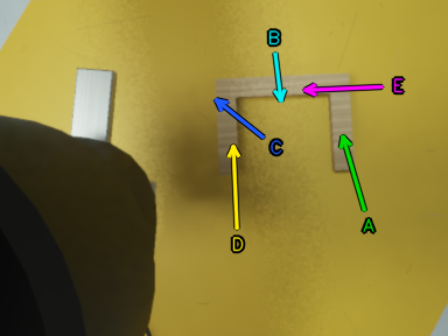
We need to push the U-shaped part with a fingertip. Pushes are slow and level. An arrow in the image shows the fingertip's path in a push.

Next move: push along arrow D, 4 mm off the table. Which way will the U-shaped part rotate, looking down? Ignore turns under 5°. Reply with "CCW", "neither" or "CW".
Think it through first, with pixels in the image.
The push goes from [236, 228] to [233, 146].
In the image, it goes mostly up.
The center of mass is at [283, 111].
The push's line passes left of the center of mass.
Pushing up, left of the center of mass, turns it clockwise.
Answer: CW
